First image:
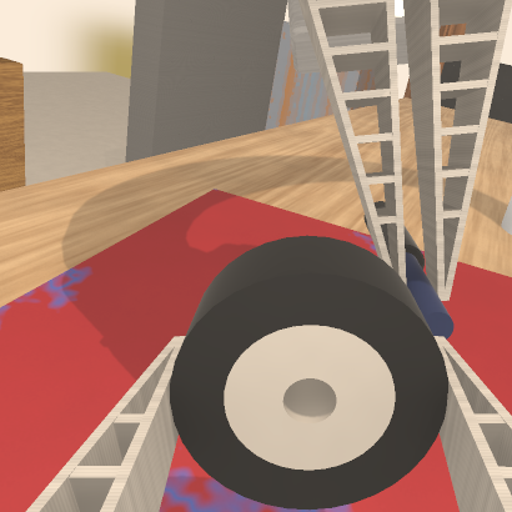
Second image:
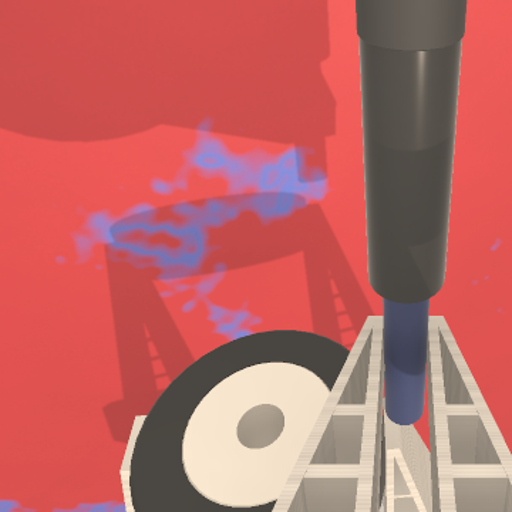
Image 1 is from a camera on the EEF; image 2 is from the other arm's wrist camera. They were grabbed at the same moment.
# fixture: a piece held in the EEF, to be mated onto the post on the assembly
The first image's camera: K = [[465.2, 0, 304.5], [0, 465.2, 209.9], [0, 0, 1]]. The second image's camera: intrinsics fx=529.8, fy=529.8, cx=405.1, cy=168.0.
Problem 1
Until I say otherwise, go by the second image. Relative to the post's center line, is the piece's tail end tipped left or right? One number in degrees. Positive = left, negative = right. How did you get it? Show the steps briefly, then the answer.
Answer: Leading end at [260, 425]
10 mm back along its center line: [269, 454]
If it were straight, that would be at [268, 454]
The difference has a component of 1.2 px right
At about 5.35 px/mm, that's 1.2 / 5.35 = 0.2 mm
Its tail end leans asin(0.2 / 10) = 1° that way, so its leading end points left
=> -1
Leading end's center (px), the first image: [307, 341]
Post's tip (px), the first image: [436, 327]
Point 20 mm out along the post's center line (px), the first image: [468, 391]
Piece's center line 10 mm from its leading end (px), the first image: [308, 372]
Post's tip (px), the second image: [404, 406]
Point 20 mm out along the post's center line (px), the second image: [403, 463]
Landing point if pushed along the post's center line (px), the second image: [257, 413]
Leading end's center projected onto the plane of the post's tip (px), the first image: [307, 331]
